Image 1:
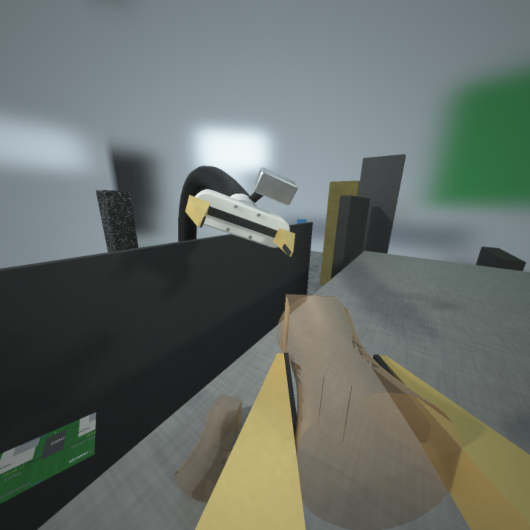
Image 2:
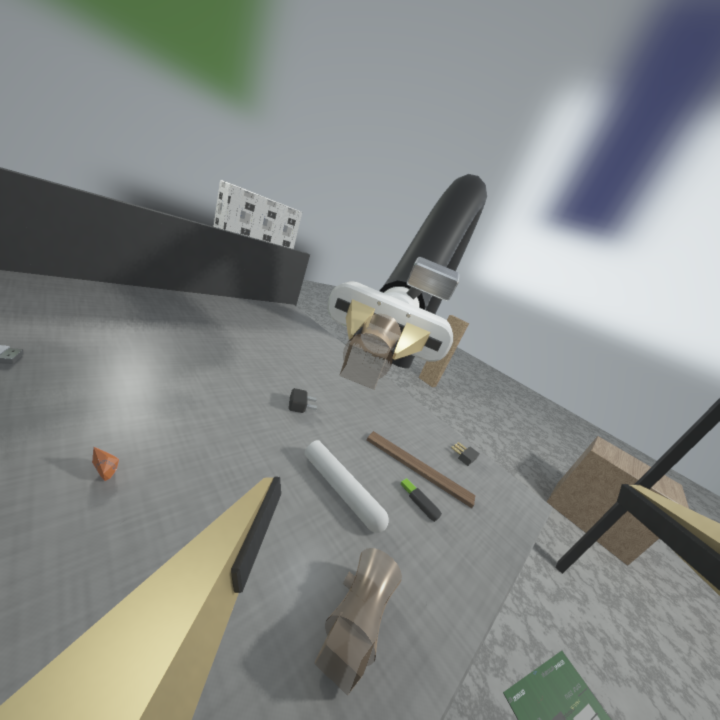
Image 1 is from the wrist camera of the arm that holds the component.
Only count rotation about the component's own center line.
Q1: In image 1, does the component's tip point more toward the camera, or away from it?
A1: away

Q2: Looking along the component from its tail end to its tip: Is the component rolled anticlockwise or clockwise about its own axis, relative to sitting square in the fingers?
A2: clockwise

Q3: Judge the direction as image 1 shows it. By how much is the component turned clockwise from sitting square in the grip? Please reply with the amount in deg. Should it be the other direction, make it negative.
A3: 2.2
